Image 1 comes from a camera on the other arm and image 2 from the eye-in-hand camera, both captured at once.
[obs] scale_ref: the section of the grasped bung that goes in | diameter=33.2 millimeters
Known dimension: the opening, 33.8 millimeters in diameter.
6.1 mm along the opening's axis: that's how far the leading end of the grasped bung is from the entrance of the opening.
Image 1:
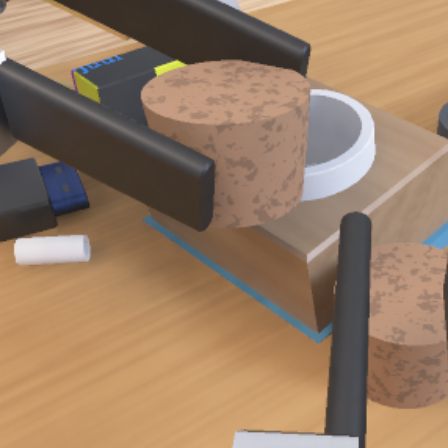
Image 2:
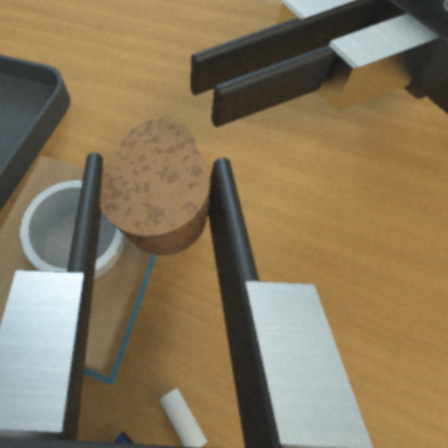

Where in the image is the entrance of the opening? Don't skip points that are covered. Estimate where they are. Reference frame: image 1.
(299, 129)

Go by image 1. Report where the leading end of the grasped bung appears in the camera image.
(236, 192)

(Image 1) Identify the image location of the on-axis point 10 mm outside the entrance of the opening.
(294, 96)

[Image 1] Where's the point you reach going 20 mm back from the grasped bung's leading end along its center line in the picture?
(228, 110)

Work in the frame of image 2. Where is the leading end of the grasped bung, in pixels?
(164, 214)

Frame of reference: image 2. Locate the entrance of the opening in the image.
(72, 225)

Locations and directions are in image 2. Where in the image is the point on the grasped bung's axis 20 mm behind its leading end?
(154, 189)

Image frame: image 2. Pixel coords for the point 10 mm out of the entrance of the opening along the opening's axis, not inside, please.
(67, 214)

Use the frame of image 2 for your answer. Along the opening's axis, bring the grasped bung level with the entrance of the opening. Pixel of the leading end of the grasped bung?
(163, 221)

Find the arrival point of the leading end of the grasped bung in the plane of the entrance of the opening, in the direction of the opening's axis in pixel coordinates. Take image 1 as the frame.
(240, 211)

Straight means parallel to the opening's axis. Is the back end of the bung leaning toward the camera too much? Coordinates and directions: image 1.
No

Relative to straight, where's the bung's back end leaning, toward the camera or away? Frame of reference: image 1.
It's leaning away from the camera.

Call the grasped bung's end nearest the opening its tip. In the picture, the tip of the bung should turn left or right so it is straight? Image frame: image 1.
right

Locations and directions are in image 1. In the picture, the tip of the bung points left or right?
left

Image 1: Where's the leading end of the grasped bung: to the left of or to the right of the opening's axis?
Left

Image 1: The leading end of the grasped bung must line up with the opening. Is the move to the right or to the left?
Right

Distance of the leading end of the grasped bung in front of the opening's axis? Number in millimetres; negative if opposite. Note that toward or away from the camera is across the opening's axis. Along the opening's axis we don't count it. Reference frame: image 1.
30

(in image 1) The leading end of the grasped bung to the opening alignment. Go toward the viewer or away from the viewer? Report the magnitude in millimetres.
Away, 30 mm

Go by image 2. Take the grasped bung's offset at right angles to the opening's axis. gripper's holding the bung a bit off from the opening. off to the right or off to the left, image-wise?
to the right

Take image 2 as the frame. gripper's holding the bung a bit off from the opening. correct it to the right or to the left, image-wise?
to the left
